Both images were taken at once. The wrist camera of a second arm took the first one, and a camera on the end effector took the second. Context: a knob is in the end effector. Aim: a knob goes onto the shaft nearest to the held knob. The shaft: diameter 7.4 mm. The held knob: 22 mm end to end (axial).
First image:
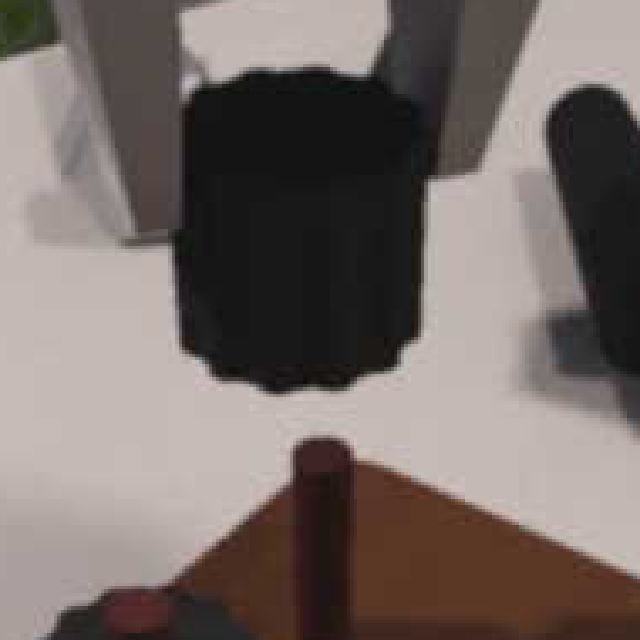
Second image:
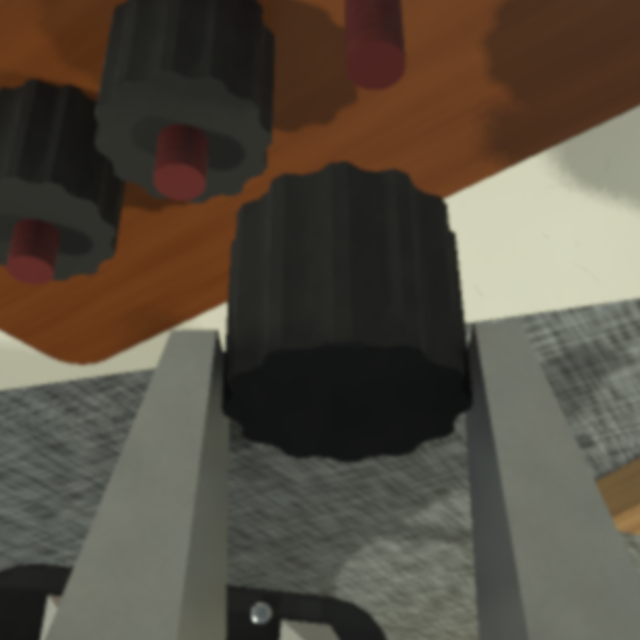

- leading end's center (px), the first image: (299, 324)
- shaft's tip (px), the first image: (322, 454)
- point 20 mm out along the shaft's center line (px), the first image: (320, 308)
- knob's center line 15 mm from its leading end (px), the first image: (296, 194)
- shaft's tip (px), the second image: (376, 66)
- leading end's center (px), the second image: (343, 242)
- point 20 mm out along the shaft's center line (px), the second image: (382, 187)
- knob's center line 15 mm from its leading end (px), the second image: (345, 350)
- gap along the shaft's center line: 22.7 mm
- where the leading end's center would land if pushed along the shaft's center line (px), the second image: (340, 106)
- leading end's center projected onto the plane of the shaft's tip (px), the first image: (302, 492)

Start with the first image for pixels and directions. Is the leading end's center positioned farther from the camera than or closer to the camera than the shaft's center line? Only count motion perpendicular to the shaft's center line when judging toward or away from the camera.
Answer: closer

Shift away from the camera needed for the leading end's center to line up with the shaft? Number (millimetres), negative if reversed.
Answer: 7.3

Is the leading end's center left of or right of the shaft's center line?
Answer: left

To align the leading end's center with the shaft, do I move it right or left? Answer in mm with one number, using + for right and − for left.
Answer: 2.4
